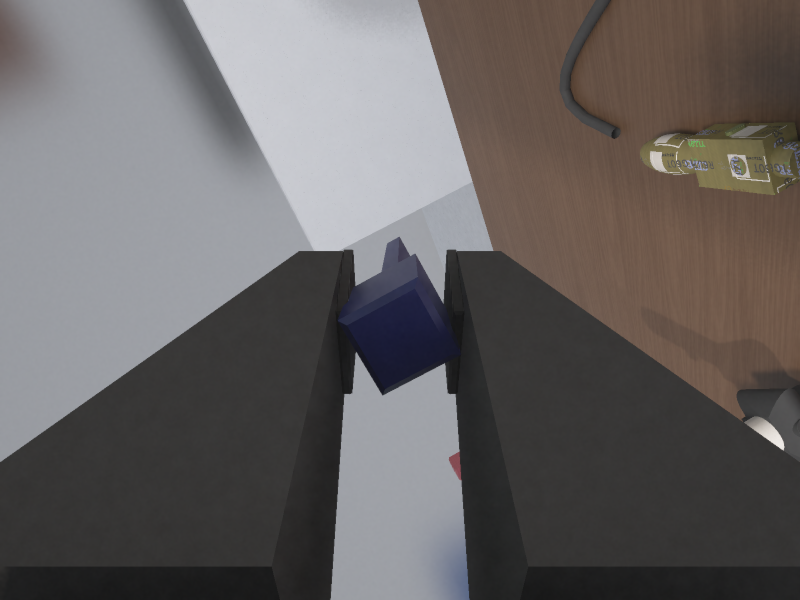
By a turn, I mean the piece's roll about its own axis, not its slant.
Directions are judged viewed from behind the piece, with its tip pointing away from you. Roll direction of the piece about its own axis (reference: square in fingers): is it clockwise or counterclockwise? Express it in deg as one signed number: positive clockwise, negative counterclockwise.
-29

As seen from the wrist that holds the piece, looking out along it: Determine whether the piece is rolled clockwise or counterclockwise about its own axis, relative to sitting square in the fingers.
counterclockwise

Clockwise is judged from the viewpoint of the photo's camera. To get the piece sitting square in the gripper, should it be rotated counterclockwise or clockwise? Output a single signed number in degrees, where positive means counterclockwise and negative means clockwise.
-29
